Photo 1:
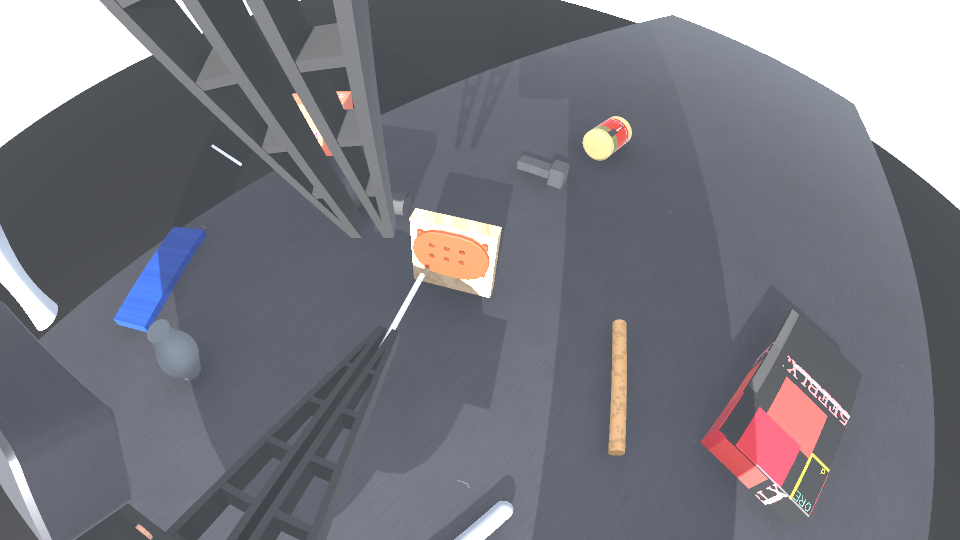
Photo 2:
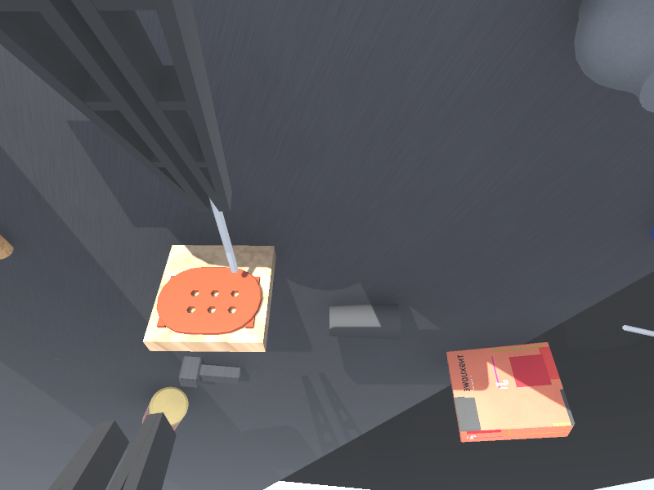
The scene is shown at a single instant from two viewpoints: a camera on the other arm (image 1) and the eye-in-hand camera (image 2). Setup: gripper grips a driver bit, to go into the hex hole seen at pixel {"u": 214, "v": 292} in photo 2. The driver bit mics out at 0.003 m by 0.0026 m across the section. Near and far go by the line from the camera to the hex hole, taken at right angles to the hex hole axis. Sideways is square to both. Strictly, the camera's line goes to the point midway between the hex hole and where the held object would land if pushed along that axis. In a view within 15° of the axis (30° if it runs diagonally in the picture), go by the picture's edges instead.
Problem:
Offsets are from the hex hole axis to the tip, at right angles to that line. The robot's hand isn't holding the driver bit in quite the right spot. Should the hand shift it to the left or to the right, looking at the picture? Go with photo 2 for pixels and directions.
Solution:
It should shift it to the left.

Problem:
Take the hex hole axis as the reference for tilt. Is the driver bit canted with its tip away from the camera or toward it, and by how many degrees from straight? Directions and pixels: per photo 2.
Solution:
Tip away from the camera, 4°

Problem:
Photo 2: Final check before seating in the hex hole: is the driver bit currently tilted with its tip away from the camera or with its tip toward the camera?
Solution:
It is tilted with its tip 4° away from the camera.

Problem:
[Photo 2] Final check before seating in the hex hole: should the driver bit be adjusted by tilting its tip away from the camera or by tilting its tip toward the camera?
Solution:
It should be adjusted by tilting its tip 4° toward the camera.
